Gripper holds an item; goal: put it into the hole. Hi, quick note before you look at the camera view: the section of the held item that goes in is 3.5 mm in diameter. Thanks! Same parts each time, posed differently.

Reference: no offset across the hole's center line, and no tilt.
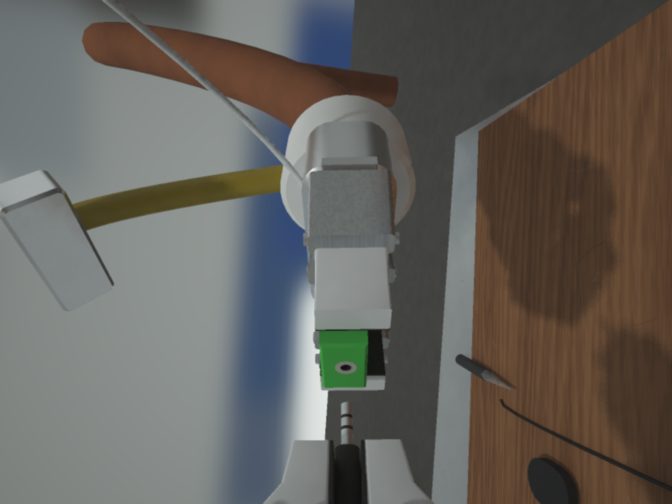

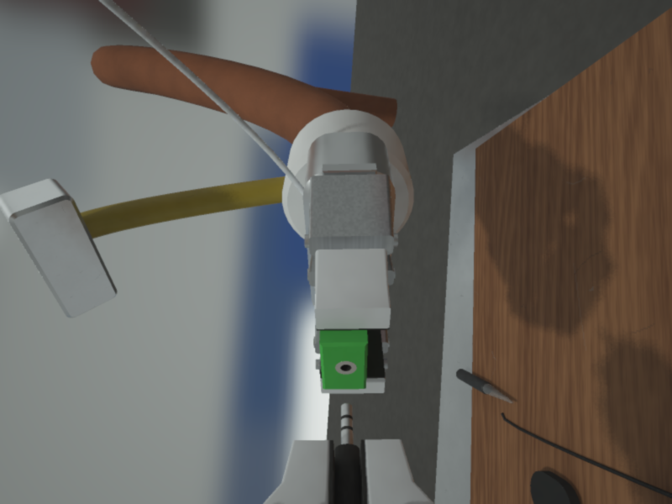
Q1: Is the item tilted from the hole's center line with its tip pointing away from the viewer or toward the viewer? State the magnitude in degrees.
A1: 0°

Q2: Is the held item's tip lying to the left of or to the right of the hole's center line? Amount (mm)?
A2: 0.0 mm

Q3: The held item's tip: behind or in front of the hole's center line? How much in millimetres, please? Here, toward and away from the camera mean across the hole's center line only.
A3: 0.0 mm

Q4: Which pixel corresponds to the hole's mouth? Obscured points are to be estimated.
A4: (345, 367)

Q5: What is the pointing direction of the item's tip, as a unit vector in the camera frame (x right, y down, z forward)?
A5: [0.01, -0.63, 0.78]

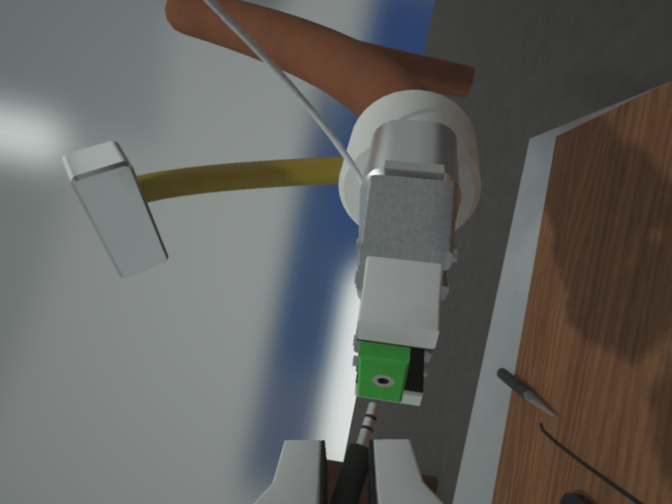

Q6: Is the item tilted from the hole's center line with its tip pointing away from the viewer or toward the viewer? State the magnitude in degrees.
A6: toward, 2°

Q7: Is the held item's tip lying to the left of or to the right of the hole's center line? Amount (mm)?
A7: left, 1.7 mm

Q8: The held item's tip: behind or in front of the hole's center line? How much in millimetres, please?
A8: in front, 1.4 mm

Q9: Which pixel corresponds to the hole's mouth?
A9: (383, 381)

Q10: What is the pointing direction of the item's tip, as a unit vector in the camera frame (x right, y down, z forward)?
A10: [0.34, -0.69, 0.64]

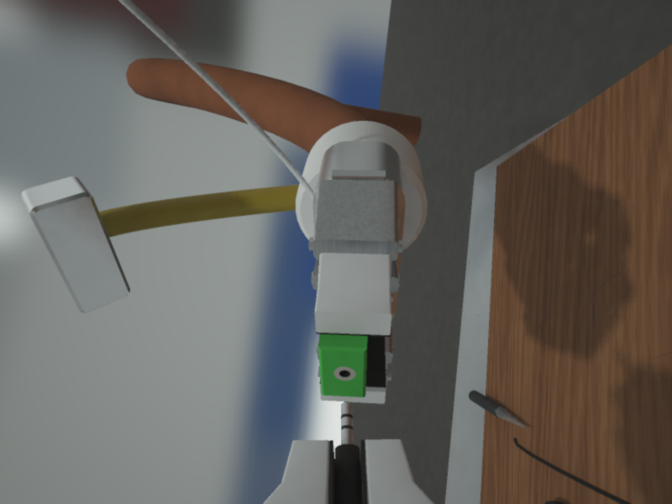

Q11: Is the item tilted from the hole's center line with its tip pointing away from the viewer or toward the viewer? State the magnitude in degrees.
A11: toward, 5°

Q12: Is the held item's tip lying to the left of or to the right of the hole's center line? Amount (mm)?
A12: right, 1.2 mm

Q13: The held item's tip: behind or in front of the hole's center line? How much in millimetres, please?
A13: in front, 0.2 mm

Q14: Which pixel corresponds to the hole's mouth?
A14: (344, 373)

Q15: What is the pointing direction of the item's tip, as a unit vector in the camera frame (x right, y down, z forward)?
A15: [0.00, -0.67, 0.74]

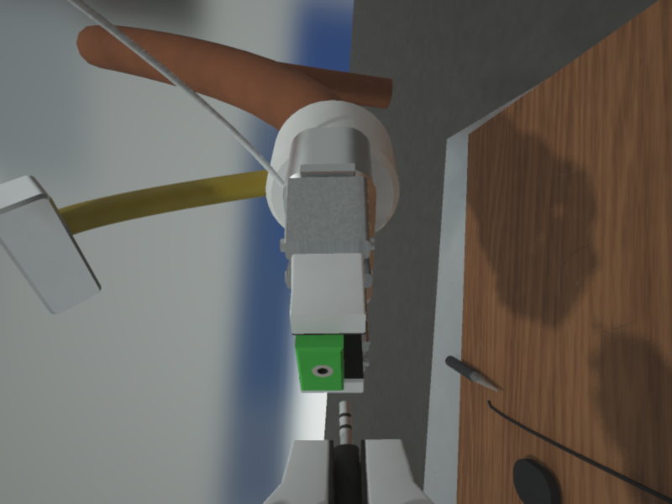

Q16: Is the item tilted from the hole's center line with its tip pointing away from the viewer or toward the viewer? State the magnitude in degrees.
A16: toward, 2°

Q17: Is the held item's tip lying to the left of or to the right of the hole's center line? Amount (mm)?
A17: right, 7.2 mm

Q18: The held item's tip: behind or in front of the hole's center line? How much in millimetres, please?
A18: in front, 4.0 mm

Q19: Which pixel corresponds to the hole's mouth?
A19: (322, 371)

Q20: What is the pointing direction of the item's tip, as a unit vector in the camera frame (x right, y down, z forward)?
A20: [-0.02, -0.70, 0.71]

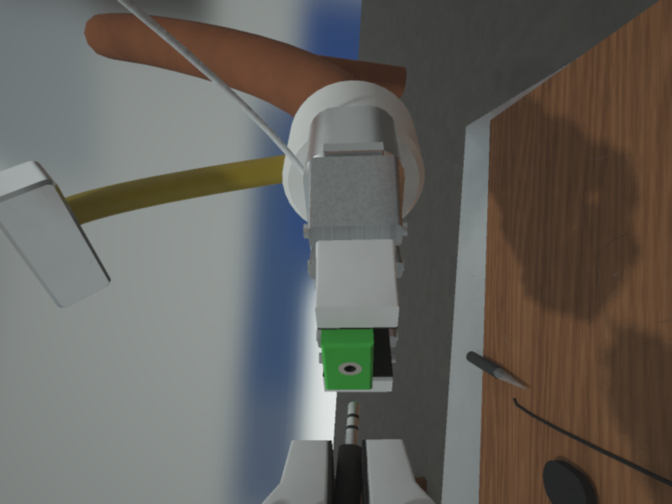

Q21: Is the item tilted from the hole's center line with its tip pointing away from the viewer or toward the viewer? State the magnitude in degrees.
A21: 0°

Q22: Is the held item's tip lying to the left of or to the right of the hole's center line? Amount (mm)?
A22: right, 1.1 mm

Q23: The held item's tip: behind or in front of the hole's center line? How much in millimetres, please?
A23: behind, 7.9 mm

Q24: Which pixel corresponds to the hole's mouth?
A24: (350, 368)

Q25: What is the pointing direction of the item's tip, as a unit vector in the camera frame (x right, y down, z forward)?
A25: [0.10, -0.67, 0.73]
